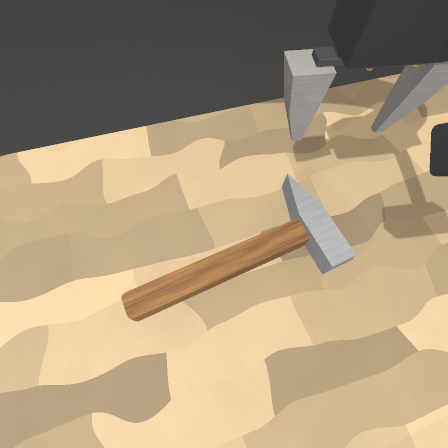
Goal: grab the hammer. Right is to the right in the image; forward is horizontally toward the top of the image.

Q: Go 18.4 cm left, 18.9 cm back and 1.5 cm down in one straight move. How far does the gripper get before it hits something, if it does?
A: All the way
